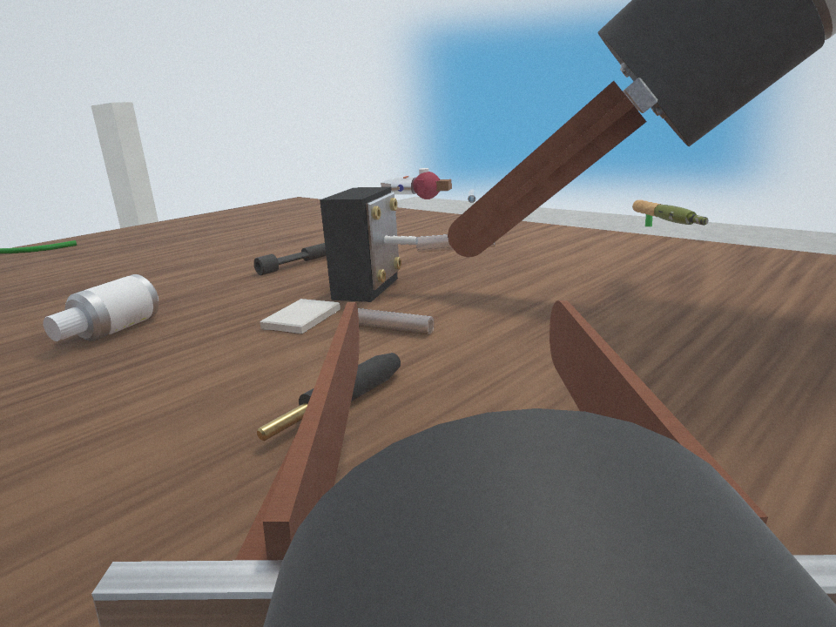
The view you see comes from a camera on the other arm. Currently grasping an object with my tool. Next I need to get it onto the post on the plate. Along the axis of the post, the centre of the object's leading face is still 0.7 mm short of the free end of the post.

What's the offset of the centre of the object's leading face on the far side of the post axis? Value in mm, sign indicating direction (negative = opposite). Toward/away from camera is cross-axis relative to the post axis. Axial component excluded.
-0.3

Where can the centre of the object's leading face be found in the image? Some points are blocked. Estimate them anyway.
[417, 244]

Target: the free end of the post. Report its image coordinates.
[416, 240]

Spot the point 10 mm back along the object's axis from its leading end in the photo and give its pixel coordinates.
[437, 243]

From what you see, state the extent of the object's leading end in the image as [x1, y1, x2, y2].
[415, 236, 420, 252]

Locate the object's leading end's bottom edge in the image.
[418, 252]

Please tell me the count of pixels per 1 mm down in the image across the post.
2.0

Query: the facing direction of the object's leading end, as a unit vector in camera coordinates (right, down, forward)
[-0.96, 0.04, 0.28]

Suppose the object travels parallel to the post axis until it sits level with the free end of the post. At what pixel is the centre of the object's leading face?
[416, 244]

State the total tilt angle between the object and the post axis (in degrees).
5
